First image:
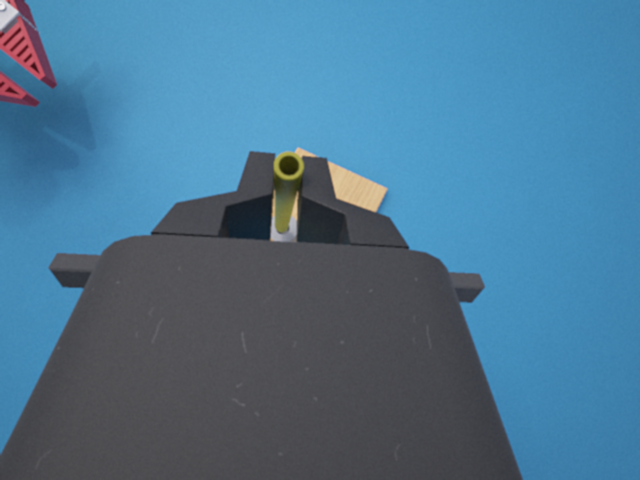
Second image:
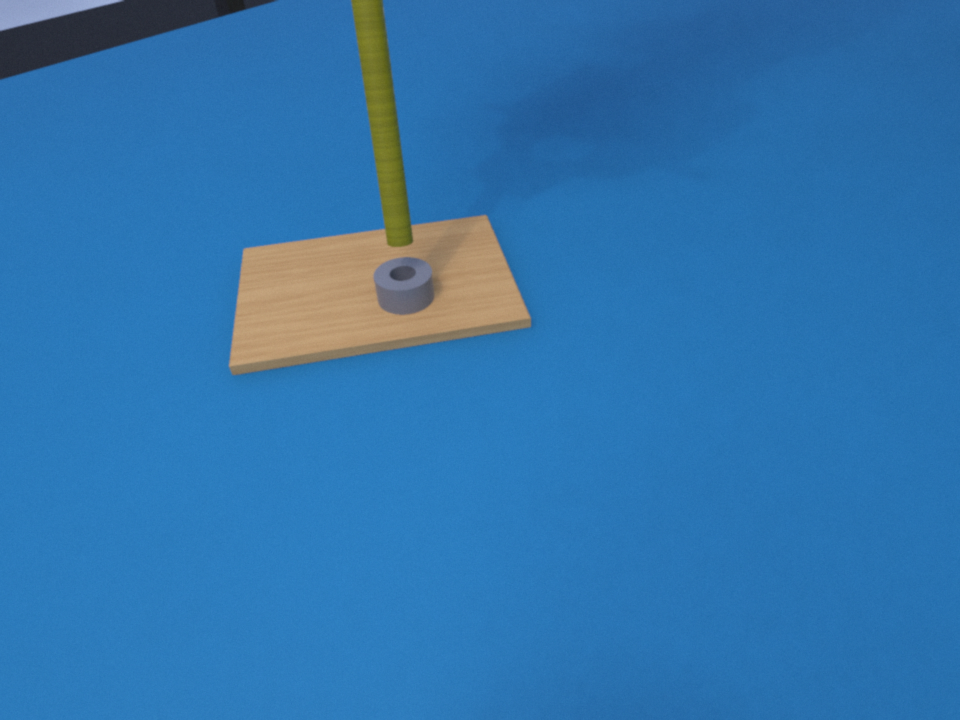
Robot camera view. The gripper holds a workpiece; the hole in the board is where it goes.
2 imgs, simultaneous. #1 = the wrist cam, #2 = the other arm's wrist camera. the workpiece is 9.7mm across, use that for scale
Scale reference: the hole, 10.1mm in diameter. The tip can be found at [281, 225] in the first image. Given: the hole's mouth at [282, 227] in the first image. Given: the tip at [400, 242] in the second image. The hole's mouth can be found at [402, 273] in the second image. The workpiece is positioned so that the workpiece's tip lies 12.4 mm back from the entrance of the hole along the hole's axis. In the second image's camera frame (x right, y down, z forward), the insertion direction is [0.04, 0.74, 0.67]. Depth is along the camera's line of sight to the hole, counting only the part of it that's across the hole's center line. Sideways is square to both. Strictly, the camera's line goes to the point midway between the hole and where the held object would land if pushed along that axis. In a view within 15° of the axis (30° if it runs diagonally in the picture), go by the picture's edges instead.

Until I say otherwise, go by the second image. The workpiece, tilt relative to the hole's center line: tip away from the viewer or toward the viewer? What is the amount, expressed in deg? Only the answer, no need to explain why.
11° toward
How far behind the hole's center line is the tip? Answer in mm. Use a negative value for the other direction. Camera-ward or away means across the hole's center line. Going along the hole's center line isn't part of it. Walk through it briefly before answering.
The second image: tip at [400, 242], hole at [402, 273]
The first image: tip at [281, 225], hole at [282, 227]
Let g be the gap along the axis, d the offset away from the second image's camera, and s the offset to the right in the second image
s ≈ 0.7 mm
In the second image it looks 11.3 mm out along the axis: 0.83 g + 0.56 d = 11.3
In the first image it looks 1.7 mm out along the axis: 0.28 g - 0.84 d - 0.46 s = 1.7
Solving: g = 12.4 mm, d = 1.7 mm
Answer: 1.7
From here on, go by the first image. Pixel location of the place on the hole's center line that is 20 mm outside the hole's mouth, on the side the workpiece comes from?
[278, 220]
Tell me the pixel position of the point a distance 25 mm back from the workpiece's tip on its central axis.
[282, 219]
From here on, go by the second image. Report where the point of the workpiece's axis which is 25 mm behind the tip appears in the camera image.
[390, 174]
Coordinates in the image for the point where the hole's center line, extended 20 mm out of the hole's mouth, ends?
[396, 226]
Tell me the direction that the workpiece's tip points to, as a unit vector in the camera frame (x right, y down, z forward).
[0.07, 0.86, 0.51]
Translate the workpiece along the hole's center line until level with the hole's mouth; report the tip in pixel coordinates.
[404, 270]
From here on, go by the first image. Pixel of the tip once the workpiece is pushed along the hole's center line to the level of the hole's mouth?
[284, 229]
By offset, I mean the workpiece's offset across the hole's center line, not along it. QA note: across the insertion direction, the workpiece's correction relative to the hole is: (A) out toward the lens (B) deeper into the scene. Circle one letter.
B
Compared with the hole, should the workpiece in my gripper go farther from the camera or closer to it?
It should go farther from the camera.
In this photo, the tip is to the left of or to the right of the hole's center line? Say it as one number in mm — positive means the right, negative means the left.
0.2
